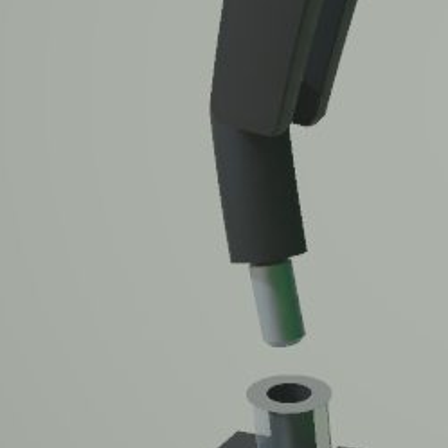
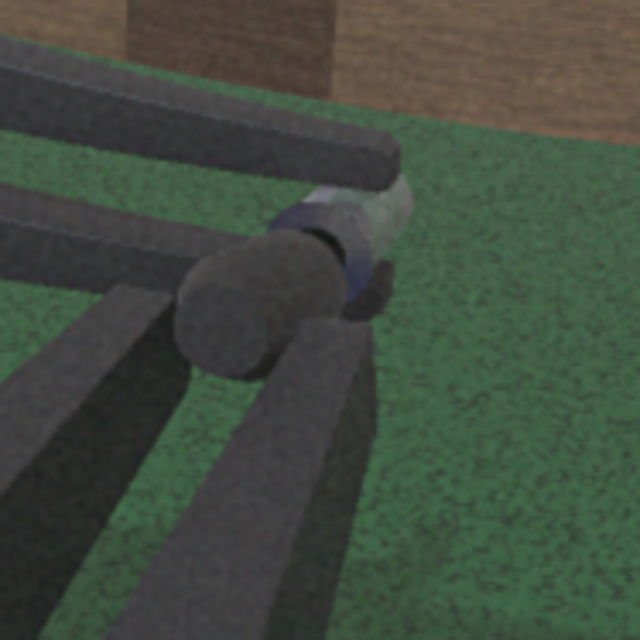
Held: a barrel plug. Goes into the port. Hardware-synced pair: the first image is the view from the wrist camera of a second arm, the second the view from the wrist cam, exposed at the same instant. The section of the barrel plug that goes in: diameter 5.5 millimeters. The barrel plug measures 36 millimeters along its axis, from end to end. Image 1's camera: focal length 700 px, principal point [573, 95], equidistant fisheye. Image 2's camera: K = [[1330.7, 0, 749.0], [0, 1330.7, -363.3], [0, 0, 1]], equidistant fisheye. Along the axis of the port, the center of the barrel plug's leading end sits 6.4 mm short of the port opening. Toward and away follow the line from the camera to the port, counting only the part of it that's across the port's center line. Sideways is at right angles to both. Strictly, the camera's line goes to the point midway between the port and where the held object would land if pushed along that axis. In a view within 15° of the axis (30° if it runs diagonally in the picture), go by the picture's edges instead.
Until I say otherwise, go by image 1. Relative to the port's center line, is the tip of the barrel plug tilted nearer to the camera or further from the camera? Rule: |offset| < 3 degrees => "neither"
nearer
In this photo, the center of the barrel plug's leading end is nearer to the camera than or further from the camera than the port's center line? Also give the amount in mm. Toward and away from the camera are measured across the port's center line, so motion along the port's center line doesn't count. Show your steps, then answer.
Image 1: tip at [285, 343], port at [289, 393]
Image 2: tip at [310, 271], port at [317, 255]
Let g be the gap along the axis, d the offset away from image 1's camera, and s the offset to the right in image 1
s ≈ 0.1 mm
In image 1 it looks 6.3 mm out along the axis: 0.9 g + 0.45 d = 6.3
In image 2 it looks 1.6 mm out along the axis: 0.39 g - 0.8 d + 0.46 s = 1.6
Solving: g = 6.4 mm, d = 1.2 mm
Final answer: further, 1.2 mm
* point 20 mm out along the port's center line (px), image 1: [280, 240]
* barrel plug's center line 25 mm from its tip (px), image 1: [252, 142]
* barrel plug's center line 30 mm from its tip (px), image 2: [241, 317]
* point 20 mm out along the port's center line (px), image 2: [254, 318]
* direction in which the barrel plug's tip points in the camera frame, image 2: [-0.16, 0.35, 0.92]
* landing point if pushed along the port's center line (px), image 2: [328, 253]
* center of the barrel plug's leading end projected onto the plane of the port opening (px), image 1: [289, 389]
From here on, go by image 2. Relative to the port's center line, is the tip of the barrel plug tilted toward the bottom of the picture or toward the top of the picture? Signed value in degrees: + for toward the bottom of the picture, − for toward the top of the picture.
+10
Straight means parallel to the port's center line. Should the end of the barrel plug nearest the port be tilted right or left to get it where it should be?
right
